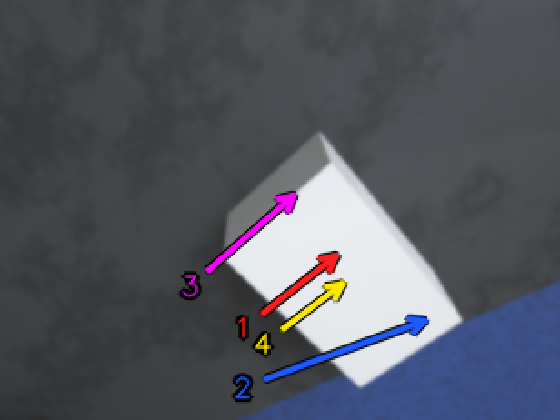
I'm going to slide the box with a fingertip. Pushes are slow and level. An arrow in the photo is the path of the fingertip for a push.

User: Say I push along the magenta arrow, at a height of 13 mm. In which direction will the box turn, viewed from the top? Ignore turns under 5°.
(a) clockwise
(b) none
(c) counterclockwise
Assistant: a
